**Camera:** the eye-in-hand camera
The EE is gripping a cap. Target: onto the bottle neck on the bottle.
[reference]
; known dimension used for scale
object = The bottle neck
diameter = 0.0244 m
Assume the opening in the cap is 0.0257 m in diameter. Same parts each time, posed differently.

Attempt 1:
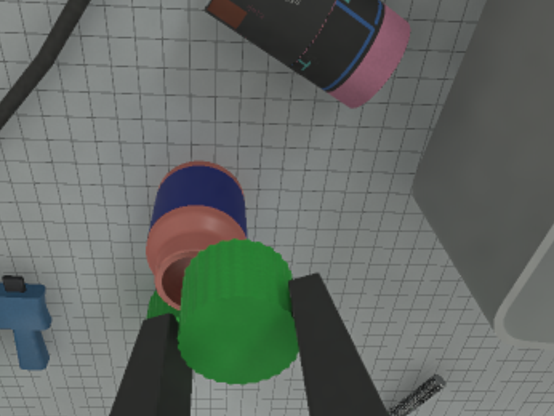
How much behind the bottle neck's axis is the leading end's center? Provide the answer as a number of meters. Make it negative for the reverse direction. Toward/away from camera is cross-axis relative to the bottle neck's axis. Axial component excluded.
-0.0051
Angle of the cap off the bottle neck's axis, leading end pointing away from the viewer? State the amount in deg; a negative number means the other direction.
0
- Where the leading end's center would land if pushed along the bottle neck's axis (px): (237, 270)

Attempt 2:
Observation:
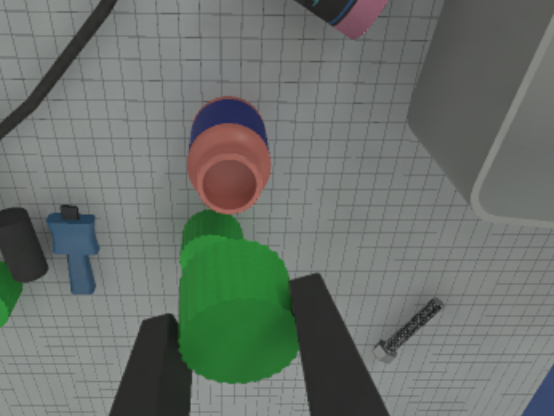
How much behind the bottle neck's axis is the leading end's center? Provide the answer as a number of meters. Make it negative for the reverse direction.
0.0018
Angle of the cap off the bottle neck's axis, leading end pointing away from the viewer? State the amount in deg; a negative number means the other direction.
-2
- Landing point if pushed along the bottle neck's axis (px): (231, 190)

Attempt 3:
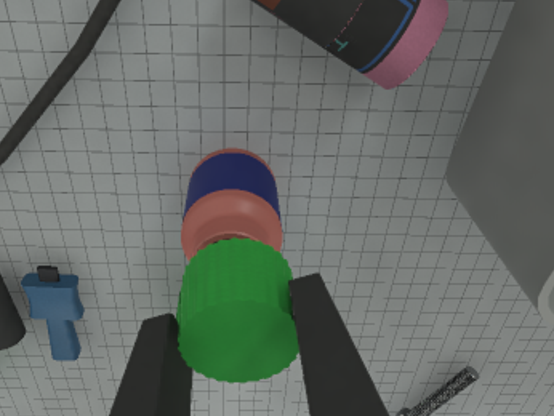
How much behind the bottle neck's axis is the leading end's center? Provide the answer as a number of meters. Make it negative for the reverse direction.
-0.0018
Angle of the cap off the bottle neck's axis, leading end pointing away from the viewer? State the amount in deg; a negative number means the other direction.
-4
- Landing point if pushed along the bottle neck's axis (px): (237, 262)

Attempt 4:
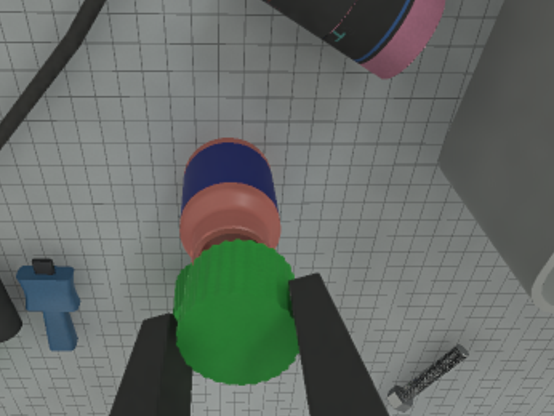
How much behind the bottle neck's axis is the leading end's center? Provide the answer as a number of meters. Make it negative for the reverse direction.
-0.0003
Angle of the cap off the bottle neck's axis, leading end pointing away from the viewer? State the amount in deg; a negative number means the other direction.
5
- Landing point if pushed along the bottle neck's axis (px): (239, 259)

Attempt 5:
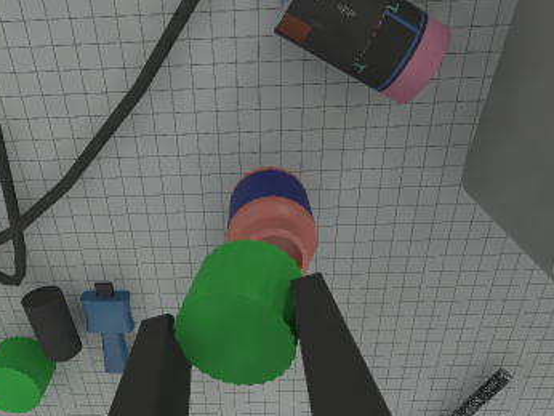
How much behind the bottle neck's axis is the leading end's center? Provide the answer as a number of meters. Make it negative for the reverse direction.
-0.0081
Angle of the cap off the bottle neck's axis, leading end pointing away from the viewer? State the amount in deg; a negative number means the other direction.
-4
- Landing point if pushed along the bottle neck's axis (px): (251, 241)

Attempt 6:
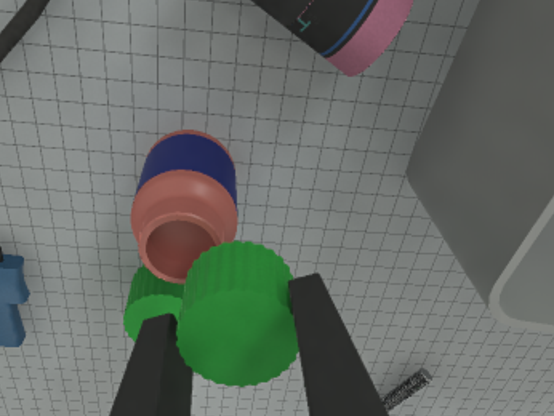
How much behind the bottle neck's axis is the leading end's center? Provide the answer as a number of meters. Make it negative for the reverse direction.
0.0070
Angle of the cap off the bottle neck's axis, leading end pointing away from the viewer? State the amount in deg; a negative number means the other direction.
5
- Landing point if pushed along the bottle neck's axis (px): (239, 273)

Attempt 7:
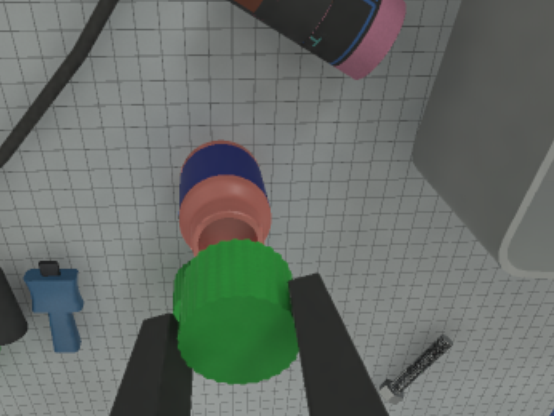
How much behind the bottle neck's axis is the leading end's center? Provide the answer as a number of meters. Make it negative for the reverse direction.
-0.0037
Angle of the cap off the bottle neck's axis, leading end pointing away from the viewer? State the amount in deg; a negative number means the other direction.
-1
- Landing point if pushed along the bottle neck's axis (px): (231, 234)

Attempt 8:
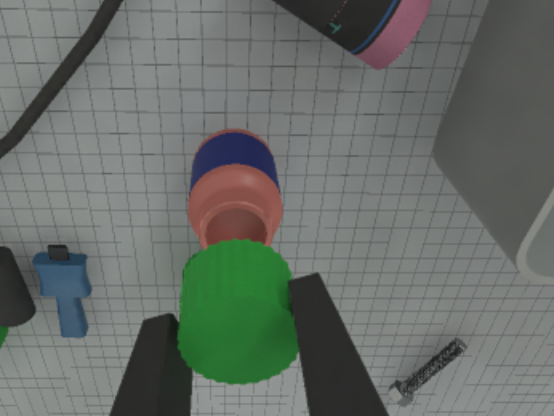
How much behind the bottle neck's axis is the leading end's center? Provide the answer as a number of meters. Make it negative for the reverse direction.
0.0000
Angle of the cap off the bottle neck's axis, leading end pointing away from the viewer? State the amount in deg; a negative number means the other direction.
0
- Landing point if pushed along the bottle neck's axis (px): (236, 235)
